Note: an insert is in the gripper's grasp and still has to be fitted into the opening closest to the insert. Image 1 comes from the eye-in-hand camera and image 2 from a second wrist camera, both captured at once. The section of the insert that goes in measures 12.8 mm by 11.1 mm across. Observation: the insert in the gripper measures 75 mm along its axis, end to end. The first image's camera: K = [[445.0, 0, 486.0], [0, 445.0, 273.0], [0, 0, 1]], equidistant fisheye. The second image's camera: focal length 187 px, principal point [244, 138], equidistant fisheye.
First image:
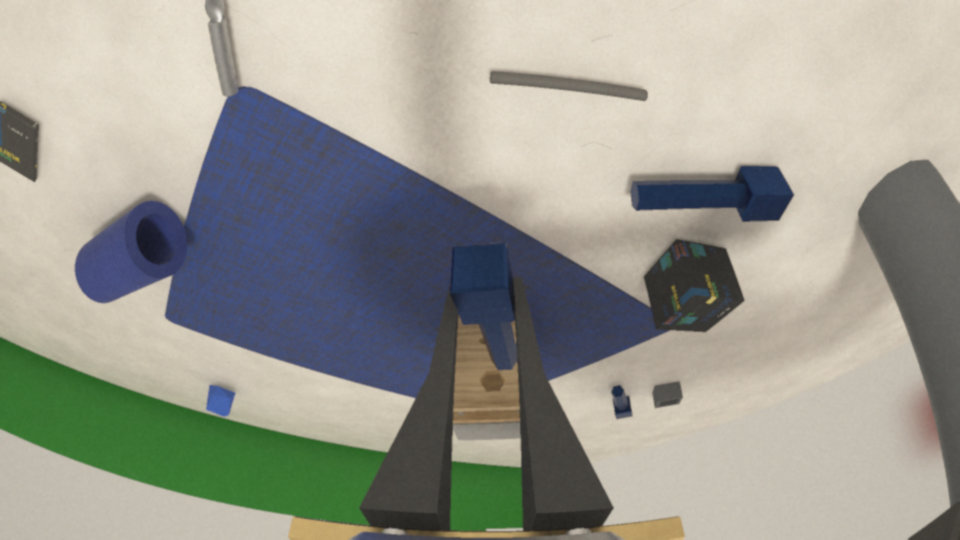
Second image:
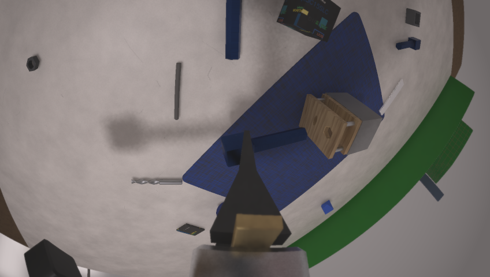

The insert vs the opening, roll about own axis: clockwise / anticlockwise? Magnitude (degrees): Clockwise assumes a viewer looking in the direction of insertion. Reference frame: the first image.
clockwise, 1°
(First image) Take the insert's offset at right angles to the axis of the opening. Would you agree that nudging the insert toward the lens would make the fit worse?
Yes
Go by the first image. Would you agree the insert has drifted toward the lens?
Yes
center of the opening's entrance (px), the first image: [492, 380]
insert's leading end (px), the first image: [504, 358]
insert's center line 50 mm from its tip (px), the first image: [489, 304]
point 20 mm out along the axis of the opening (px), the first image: [491, 366]
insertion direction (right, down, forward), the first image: [0.04, 0.56, 0.83]
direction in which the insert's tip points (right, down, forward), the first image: [0.15, 0.56, 0.82]
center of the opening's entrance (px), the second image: [327, 132]
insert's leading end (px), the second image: [303, 133]
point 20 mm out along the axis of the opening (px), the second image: [313, 135]
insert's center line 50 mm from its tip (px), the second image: [252, 145]
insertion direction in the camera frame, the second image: [0.95, -0.14, 0.29]
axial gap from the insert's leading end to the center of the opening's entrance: 36 mm
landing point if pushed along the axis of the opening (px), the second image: [331, 128]
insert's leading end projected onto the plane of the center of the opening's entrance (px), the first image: [505, 384]
